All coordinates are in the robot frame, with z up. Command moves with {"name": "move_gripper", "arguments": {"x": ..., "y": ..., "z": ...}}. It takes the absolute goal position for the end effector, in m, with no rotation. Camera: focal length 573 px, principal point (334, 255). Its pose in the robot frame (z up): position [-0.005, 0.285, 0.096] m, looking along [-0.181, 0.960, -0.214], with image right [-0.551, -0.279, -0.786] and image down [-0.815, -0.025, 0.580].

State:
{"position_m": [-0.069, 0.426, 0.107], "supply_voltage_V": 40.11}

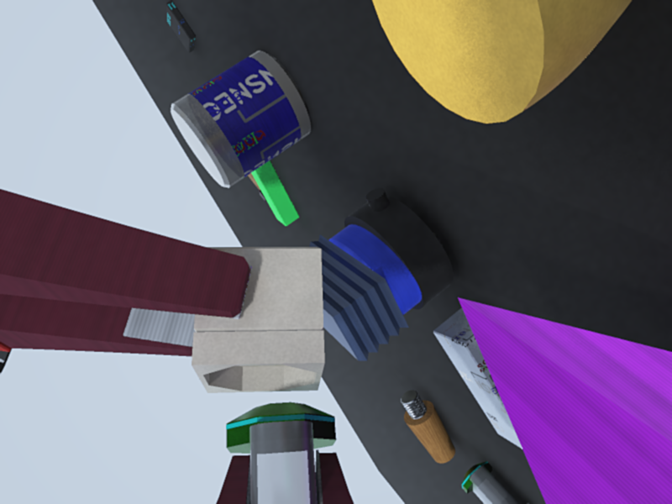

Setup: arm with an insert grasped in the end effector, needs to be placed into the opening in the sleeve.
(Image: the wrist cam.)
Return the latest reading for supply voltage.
40.11 V

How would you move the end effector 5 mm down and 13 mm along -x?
{"name": "move_gripper", "arguments": {"x": -0.082, "y": 0.426, "z": 0.102}}
